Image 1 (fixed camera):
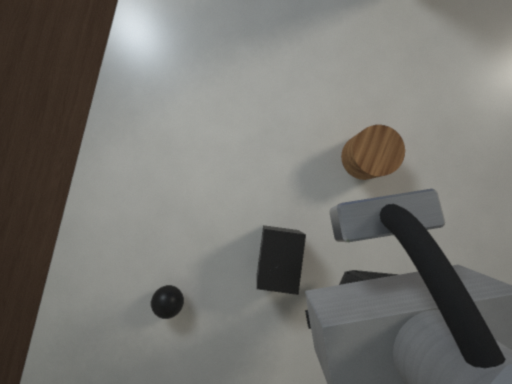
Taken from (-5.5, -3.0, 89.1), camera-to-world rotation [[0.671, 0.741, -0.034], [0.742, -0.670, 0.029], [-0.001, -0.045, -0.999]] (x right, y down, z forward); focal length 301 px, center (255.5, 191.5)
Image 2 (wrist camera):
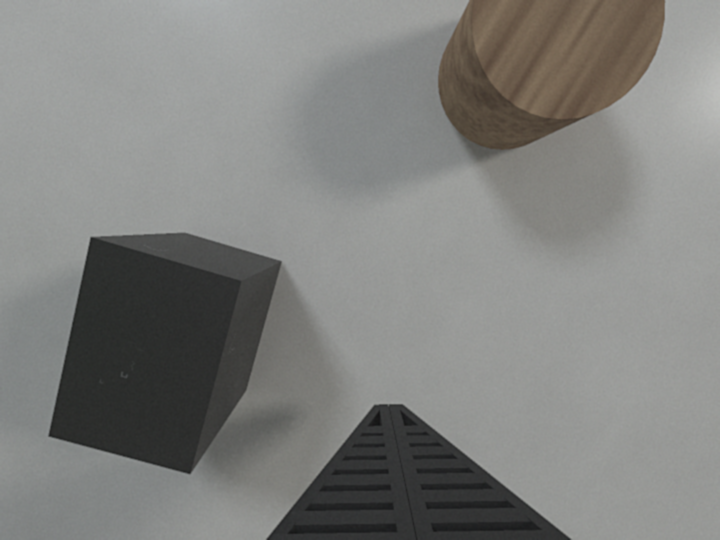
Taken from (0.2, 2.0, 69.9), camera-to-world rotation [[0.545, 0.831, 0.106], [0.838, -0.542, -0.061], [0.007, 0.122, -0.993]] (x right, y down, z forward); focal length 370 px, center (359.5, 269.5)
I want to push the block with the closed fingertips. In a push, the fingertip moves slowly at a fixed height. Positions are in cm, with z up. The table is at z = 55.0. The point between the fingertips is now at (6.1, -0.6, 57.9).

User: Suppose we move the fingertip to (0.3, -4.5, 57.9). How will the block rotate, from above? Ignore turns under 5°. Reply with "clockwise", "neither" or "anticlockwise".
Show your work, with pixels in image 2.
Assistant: The push goes from (388, 412) to (194, 336).
In image 2, it goes mostly left.
The center of mass is at (187, 332). Projected to the push's height, it's at (183, 334).
The push's line passes through the center of mass.
Pushing left, through the center of mass, slides it with almost no turn.
Answer: neither

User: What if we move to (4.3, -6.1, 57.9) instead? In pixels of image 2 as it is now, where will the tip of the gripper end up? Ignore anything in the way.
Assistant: (226, 453)

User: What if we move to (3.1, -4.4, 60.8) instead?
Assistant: (214, 453)

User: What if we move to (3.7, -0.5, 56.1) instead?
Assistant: (352, 338)

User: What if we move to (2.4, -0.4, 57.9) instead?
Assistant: (331, 321)

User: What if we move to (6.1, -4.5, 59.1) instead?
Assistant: (288, 495)
